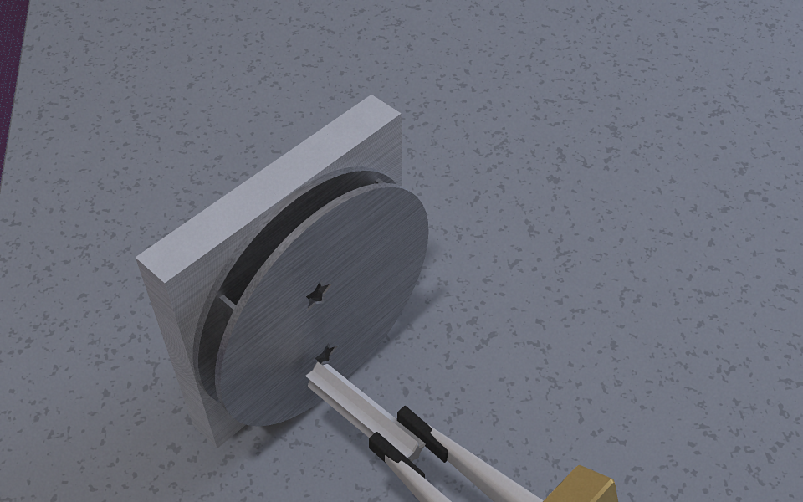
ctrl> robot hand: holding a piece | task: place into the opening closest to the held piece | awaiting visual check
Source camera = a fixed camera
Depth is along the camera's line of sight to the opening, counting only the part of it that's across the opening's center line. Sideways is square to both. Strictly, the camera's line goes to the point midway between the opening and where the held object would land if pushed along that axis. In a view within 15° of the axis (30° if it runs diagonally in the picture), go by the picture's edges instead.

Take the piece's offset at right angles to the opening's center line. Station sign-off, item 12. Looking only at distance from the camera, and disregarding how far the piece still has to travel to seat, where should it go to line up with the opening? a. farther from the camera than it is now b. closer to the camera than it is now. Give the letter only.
a
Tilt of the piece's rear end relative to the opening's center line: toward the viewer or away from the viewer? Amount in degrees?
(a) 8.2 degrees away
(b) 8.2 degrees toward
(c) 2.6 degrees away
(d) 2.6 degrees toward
d
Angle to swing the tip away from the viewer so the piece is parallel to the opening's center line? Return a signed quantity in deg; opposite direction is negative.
-2.6
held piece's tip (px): (314, 372)
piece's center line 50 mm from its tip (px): (368, 416)
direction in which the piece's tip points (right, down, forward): [-0.72, -0.49, 0.48]
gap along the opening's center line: 8.0 mm
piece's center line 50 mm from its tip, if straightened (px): (368, 418)
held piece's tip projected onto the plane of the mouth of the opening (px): (306, 365)
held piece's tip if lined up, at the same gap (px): (333, 363)
